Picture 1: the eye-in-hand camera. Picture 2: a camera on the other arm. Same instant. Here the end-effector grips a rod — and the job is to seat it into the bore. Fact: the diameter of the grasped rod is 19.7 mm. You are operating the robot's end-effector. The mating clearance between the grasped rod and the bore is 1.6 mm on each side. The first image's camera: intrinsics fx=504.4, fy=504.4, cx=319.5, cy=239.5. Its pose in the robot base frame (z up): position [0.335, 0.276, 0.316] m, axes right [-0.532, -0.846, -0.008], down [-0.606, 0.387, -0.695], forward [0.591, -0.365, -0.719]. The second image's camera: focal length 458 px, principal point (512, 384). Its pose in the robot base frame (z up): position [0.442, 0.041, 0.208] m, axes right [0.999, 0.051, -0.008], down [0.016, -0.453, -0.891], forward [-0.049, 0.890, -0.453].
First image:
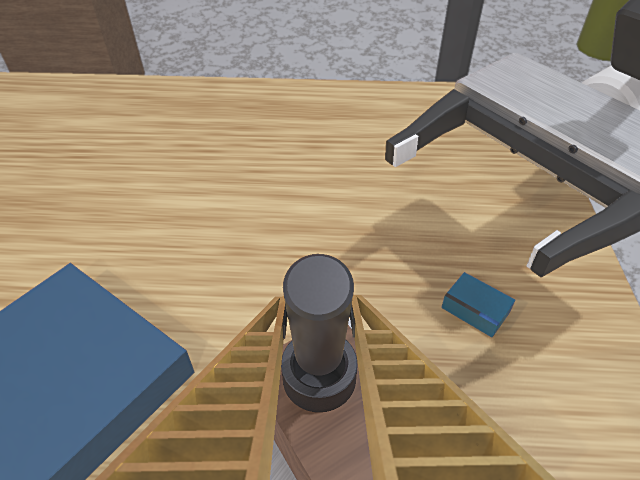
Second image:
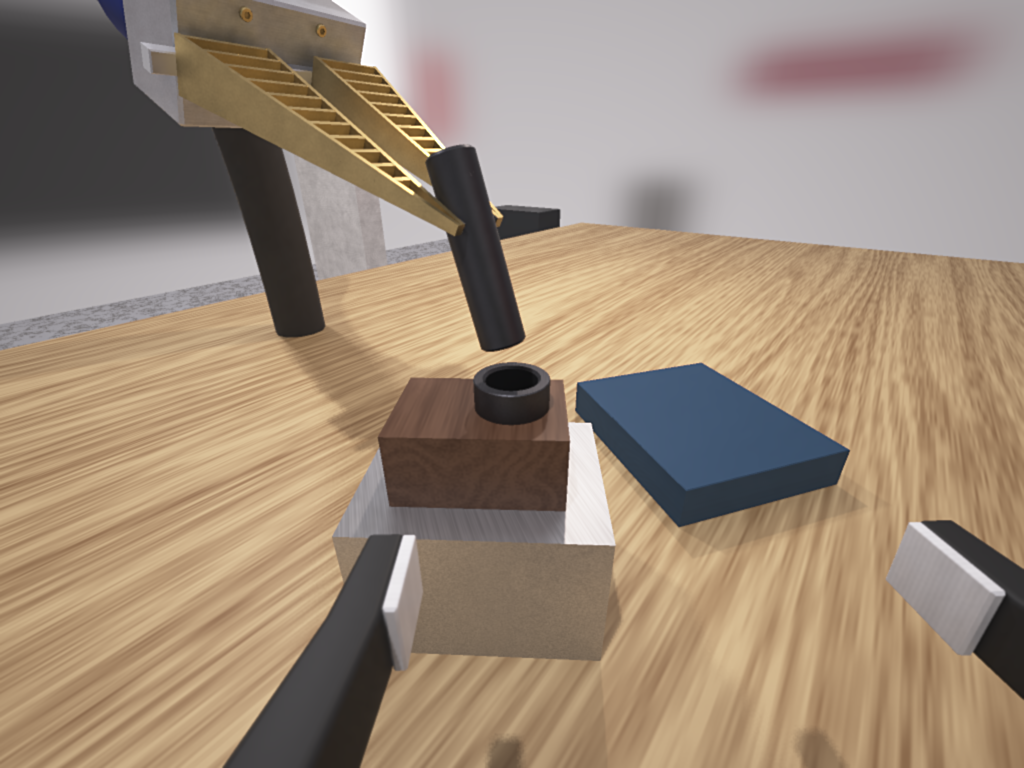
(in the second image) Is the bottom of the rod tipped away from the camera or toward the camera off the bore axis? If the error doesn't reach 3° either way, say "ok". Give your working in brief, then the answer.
If it were straight, the rod would be seen about 68° from end-on
It's seen about 79° from end-on
Its rear end leans 79 - 68 = 11° away from the camera, so its bottom points toward the camera
Answer: toward
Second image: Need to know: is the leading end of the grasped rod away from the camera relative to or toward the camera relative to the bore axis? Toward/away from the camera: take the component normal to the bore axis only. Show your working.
The second image: bottom at (504, 345), bore at (511, 377)
The first image: bottom at (318, 351), bore at (319, 361)
Let g be the gap along the axis, d the offset away from the second image's camera, and s the offset to the right in the second image
s ≈ -3.0 mm
In the second image it looks 13.5 mm out along the axis: 0.9 g + 0.44 d = 13.5
In the first image it looks -0.1 mm across the axis (right is positive): -0.82 d - 0.57 s = -0.1
Solving: g = 13.9 mm, d = 2.2 mm
Answer: away
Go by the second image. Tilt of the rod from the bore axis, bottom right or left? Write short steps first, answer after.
Bottom at (504, 345)
50 mm back along its center line: (469, 223)
If it were straight, that would be at (502, 219)
The difference has a component of 33.5 px left
At about 2.63 px/mm, that's 33.5 / 2.63 = 12.7 mm
Its rear end leans asin(12.7 / 50) = 15° that way, so its bottom points right
Answer: right
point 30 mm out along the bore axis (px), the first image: (318, 321)
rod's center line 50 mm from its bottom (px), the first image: (318, 313)
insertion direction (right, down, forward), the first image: [0.01, 0.70, 0.72]
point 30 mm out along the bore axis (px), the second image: (511, 310)
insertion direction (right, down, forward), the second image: [0.01, 0.89, 0.45]
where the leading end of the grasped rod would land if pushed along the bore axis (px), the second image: (504, 375)
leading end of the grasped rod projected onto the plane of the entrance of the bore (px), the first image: (319, 369)
